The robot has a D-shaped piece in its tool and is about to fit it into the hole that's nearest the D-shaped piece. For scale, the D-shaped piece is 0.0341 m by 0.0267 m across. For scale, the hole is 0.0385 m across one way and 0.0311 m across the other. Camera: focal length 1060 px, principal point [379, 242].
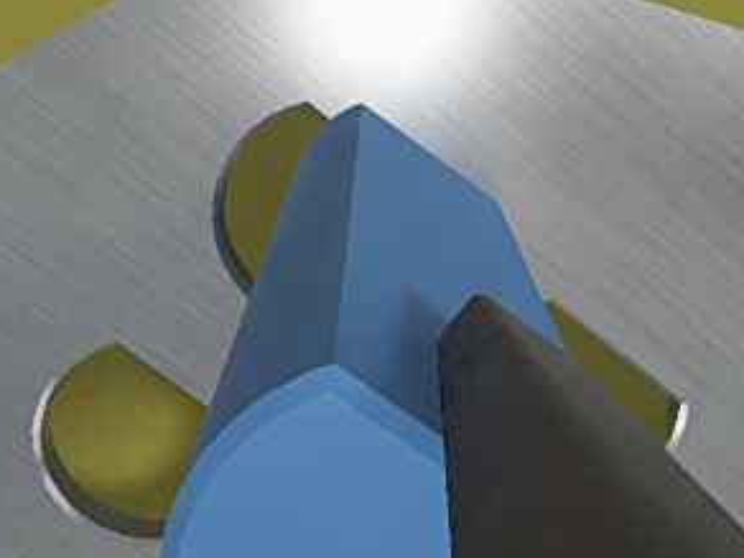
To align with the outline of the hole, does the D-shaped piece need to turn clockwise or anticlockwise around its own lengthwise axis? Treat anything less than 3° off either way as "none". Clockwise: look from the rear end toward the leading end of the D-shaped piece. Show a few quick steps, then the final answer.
Across its leading end, its midline runs from [318, 142] to [470, 253]
Matched to the hole, that would run from [320, 139] to [468, 255]
So it's rolled about 2° anticlockwise
Answer: none

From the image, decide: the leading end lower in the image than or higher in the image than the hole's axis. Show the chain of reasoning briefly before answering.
Leading end at [395, 198], hole at [333, 219]
Gap along the axis ≈ 0.2 mm
Pushed straight in, it lands at [395, 198]
Its miss has a component of 21.4 px toward the top of the picture
Scale that way ≈ 5.85 px/mm
Offset = 21.4 / 5.85 = 3.7 mm
Answer: Higher

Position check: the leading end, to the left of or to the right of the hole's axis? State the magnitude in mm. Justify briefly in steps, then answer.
Leading end at [395, 198], hole at [333, 219]
Gap along the axis ≈ 0.2 mm
Pushed straight in, it lands at [395, 198]
Its miss has a component of 61.8 px to the right
Scale that way ≈ 6.03 px/mm
Offset = 61.8 / 6.03 = 10.2 mm
Answer: Right, 10.2 mm
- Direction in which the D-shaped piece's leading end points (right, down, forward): [0.00, -0.27, 0.96]
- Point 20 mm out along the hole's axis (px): [328, 253]
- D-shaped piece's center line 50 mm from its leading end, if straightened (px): [401, 296]
